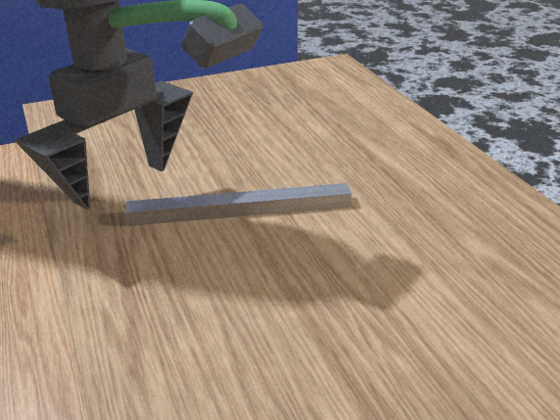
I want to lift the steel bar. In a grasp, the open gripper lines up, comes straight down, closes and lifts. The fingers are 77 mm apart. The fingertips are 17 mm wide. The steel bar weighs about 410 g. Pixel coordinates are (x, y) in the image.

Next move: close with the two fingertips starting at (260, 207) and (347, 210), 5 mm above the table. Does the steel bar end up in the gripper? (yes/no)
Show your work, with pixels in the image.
Way in: a finger hits the steel bar at (259, 201).
Answer: no
